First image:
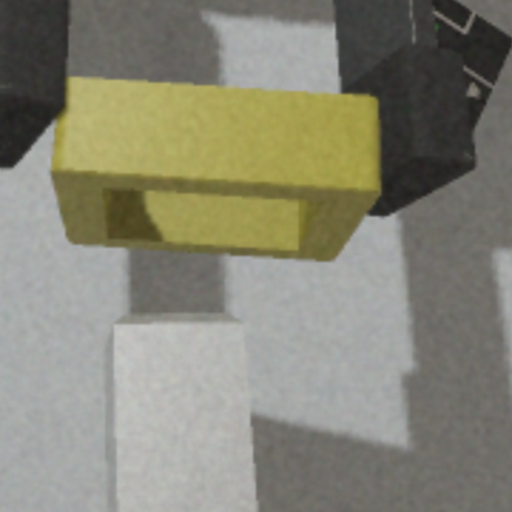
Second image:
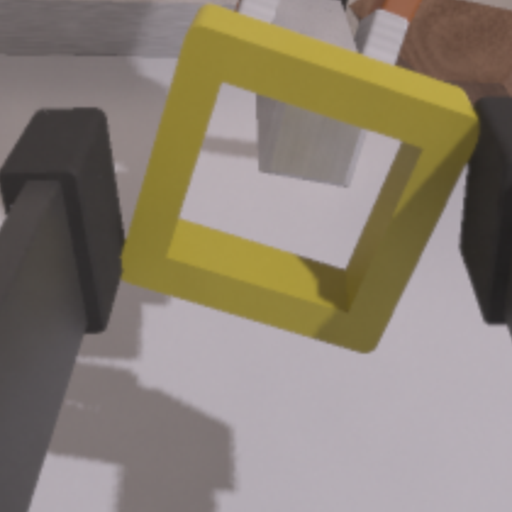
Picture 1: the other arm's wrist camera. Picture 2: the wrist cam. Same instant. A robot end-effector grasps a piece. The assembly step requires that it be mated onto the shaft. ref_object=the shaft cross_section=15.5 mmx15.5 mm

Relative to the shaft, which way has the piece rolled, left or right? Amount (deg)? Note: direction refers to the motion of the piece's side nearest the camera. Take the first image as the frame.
left, 5.6°
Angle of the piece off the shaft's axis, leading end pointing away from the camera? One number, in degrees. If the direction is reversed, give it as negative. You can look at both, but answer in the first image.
+3.2
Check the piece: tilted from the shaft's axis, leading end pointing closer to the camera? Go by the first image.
no
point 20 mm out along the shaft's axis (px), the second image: [328, 211]
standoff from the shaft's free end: 12.6 mm
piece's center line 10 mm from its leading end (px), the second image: [289, 199]
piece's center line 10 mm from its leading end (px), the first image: [210, 146]
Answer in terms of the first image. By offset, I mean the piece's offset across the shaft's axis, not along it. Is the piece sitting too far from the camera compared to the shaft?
No
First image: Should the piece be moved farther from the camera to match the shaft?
Yes
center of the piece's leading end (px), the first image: [207, 221]
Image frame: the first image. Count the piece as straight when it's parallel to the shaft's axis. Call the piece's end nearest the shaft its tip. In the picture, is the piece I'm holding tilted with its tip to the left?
Yes
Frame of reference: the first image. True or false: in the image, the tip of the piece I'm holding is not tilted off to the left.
False
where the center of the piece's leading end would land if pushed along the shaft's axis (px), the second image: [287, 129]
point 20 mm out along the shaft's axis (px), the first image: [162, 171]
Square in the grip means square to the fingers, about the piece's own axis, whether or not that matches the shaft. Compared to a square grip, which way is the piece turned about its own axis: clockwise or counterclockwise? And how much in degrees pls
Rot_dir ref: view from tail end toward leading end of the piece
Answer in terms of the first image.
clockwise, 20.2°
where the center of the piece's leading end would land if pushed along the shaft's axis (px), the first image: [213, 321]
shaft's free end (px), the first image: [170, 325]
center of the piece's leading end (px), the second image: [291, 168]
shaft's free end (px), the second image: [316, 143]
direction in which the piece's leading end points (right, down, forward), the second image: [0.05, -0.45, 0.89]
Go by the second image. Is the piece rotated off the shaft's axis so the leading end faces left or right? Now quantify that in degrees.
right, 3.7°
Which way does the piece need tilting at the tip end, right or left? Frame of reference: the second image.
Left
